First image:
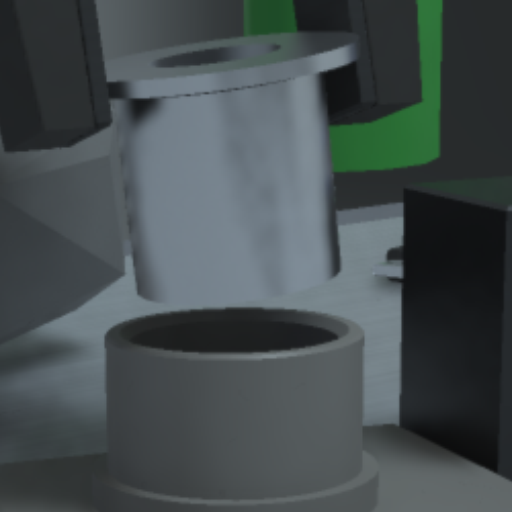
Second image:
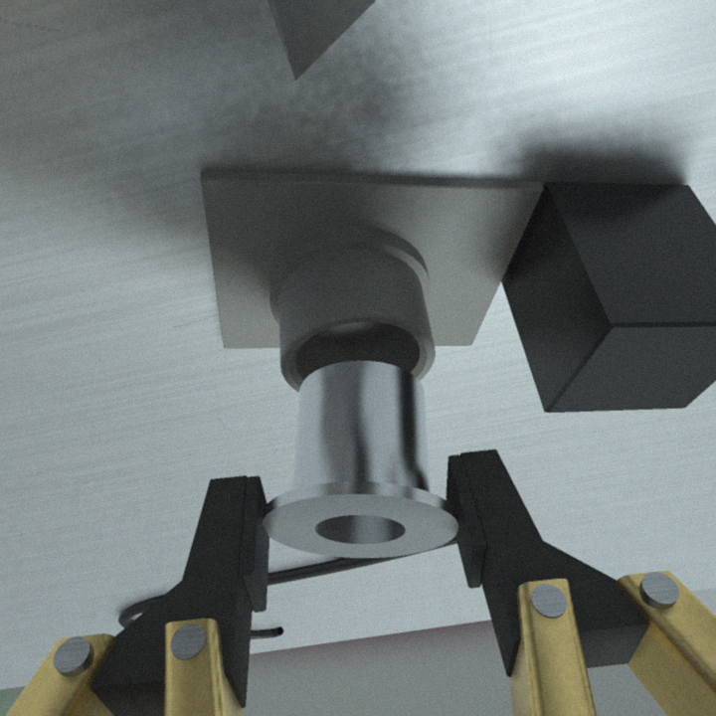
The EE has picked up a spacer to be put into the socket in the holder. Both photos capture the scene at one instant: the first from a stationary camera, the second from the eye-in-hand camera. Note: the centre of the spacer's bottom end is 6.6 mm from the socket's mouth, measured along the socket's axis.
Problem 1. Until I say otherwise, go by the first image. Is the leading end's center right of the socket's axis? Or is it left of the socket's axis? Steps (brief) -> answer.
Leading end at (238, 278), socket at (233, 330)
Gap along the axis ≈ 6.6 mm
Pushed straight in, it lands at (238, 331)
Its miss has a component of 4.9 px right
Scale that way ≈ 8.11 px/mm
Offset = 4.9 / 8.11 = 0.6 mm
Answer: right

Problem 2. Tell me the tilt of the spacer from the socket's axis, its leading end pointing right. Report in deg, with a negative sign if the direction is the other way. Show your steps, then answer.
Leading end at (238, 278)
20 mm back along its center line: (221, 116)
If it were straight, that would be at (237, 113)
The difference has a component of 16.4 px left
At about 8.39 px/mm, that's 16.4 / 8.39 = 2.0 mm
Its rear end leans asin(2.0 / 20) = 6° that way, so its leading end points right
Answer: 6

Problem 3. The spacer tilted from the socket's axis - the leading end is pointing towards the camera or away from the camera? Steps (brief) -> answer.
If it were straight, the spacer would be seen about 80° from end-on
It's seen about 77° from end-on
Its rear end leans 80 - 77 = 3° towards the camera, so its leading end points away from the camera
Answer: away

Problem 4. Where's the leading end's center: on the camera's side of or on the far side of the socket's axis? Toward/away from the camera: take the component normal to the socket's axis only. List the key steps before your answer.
The first image: leading end at (238, 278), socket at (233, 330)
The second image: leading end at (362, 396), socket at (358, 365)
Let g be the gap along the axis, d the offset away from the first image's camera, and s the offset to the right in the first image
s ≈ 0.6 mm
In the first image it looks 6.3 mm out along the axis: 0.98 g + 0.19 d = 6.3
In the second image it looks 6.2 mm out along the axis: 0.83 g - 0.48 d + 0.29 s = 6.2
Solving: g = 6.6 mm, d = -1.1 mm
Answer: camera's side
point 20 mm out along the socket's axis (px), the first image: (232, 168)
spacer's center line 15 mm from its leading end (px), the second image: (361, 465)
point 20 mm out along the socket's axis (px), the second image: (369, 453)
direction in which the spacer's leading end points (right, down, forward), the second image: [0.02, -0.82, 0.57]
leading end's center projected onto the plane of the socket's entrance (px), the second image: (358, 368)
